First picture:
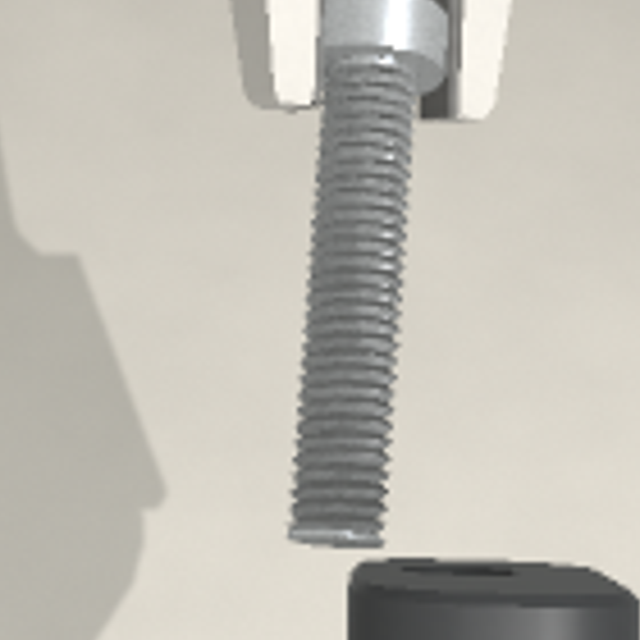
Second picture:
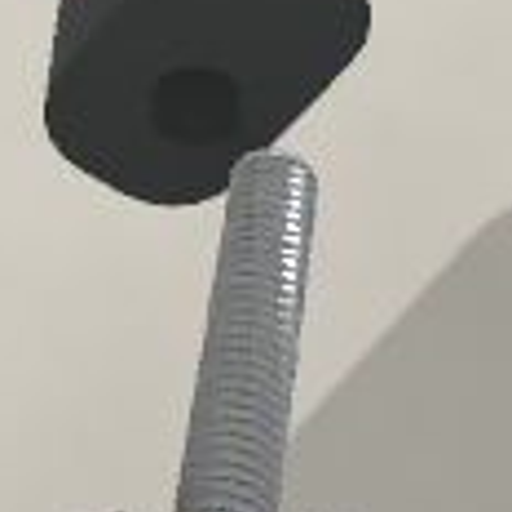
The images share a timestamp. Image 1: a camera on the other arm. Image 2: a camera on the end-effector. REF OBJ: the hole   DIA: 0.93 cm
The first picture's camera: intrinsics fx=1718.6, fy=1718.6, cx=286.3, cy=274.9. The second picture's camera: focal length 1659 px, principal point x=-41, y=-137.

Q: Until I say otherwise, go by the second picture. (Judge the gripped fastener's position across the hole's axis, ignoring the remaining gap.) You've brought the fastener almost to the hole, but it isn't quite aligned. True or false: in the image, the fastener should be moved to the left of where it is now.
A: True
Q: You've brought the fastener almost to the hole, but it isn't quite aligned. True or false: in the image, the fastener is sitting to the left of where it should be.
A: False
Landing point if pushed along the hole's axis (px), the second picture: x=274, y=165
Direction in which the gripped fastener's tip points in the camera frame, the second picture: [0.26, -0.59, 0.77]
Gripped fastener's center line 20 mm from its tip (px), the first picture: x=354, y=295
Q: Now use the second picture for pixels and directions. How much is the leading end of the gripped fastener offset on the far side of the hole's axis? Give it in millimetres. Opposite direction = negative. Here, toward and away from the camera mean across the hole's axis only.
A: 6.6
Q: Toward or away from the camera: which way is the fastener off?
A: Away from the camera
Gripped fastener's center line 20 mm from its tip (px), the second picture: x=248, y=356
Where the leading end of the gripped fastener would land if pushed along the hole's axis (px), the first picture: x=334, y=565
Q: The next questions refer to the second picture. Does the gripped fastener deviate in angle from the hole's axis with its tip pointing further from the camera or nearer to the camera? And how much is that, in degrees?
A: 6° nearer
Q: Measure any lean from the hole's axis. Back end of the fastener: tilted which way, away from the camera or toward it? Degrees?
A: Away from the camera, 6°
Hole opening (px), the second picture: x=196, y=107
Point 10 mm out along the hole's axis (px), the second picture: x=195, y=180
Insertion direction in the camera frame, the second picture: [0.13, -0.51, 0.85]
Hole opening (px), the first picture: x=459, y=570
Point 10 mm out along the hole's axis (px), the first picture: x=461, y=440
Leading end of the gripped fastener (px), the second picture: x=275, y=177
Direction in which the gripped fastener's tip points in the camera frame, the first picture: [-0.08, 0.96, -0.25]
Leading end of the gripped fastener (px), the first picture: x=335, y=543
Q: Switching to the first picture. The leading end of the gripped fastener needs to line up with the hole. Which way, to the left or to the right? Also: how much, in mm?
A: 9.6 mm right
